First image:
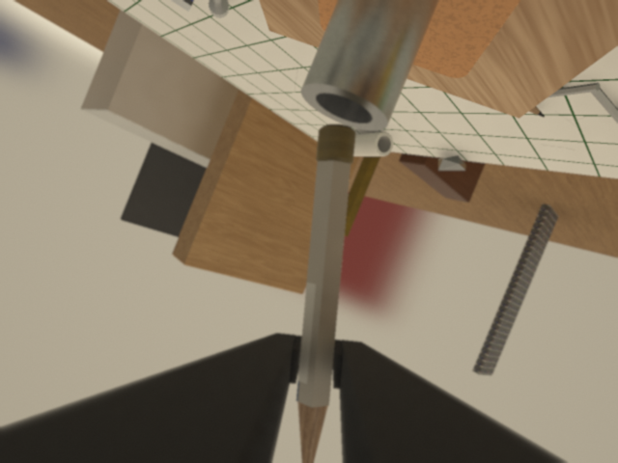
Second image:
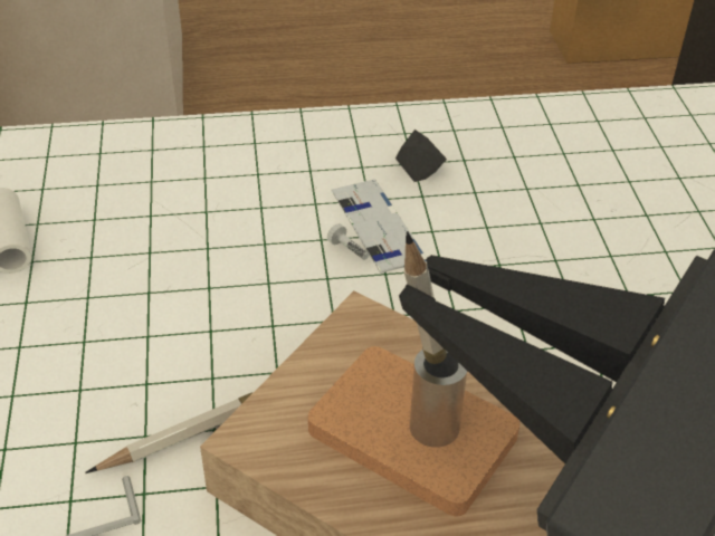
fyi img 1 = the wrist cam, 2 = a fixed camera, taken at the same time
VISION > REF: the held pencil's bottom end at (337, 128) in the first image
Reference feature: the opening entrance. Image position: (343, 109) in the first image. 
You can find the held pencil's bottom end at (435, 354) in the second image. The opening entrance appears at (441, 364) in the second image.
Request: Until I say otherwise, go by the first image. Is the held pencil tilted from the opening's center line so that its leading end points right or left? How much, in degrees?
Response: left, 17.2 degrees

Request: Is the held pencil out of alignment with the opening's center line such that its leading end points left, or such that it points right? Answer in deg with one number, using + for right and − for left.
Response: -17.2

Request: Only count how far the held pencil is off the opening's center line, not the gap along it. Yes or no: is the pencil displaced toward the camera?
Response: No

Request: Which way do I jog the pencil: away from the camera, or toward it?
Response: toward

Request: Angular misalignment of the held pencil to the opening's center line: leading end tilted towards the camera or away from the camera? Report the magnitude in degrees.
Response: away, 1.0 degrees

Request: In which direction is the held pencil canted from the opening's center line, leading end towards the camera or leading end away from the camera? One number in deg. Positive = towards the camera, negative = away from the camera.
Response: -1.0
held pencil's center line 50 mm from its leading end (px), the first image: (321, 304)
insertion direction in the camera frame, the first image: [0.38, -0.92, -0.01]
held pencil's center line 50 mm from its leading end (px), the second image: (423, 300)
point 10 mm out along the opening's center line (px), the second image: (442, 350)
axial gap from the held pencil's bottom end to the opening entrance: 4.6 mm
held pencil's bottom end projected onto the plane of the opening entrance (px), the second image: (434, 361)
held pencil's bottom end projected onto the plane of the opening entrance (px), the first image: (343, 113)
